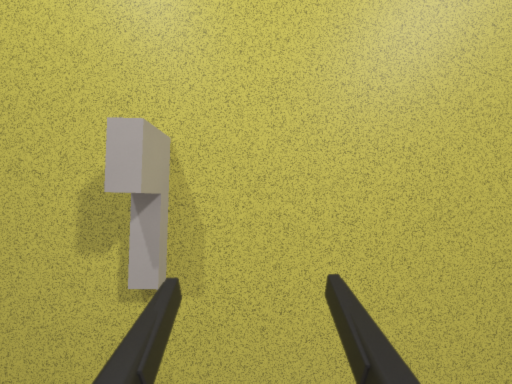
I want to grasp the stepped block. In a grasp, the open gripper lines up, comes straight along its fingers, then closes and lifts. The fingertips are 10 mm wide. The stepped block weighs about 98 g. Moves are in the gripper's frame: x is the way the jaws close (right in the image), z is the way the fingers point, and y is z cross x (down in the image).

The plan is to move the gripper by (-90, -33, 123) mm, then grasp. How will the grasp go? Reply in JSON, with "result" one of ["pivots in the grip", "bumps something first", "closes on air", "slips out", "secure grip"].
{"result": "secure grip"}

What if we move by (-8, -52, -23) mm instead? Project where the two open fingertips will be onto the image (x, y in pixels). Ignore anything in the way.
(94, 207) and (342, 203)

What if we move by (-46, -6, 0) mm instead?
(70, 279) and (220, 276)
